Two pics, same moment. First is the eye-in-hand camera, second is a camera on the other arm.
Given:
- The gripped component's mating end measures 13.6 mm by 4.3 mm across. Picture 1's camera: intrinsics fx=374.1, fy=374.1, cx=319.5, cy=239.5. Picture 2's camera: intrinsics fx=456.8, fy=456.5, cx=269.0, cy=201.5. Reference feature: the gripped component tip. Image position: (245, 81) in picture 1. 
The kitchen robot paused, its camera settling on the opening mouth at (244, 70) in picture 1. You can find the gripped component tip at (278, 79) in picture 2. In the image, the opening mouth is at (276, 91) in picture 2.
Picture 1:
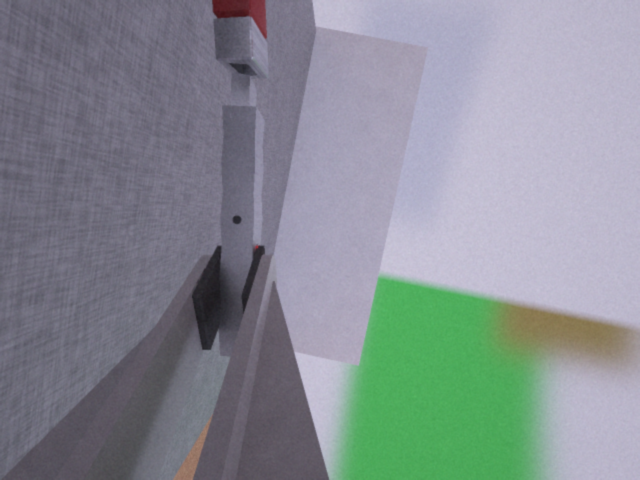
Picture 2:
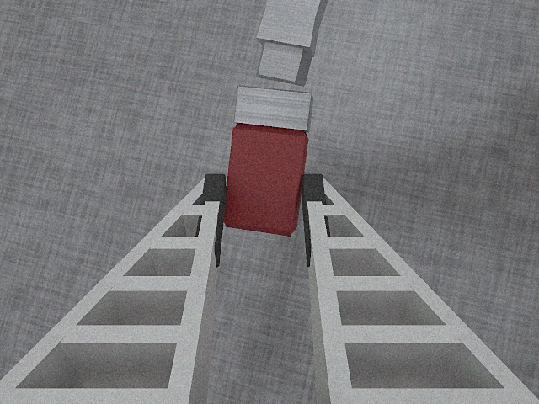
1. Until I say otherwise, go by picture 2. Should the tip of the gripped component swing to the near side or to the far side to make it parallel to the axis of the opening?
Far side
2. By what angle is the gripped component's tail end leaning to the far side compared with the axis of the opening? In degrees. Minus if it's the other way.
1.9
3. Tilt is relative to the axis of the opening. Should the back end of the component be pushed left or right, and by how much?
Left, 6.6°
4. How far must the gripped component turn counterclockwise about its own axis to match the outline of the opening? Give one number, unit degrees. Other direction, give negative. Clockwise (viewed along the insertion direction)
4.1
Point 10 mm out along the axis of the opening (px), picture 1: (246, 109)
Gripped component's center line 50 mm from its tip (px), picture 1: (241, 267)
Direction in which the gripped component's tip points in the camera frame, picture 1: [0.03, -1.00, -0.06]
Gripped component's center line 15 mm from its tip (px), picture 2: (292, 21)
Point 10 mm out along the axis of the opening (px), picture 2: (281, 51)
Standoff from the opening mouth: 2.9 mm
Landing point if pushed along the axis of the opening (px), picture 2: (276, 91)
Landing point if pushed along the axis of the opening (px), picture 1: (244, 70)
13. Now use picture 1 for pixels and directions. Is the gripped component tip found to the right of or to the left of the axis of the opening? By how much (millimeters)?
0.0 mm
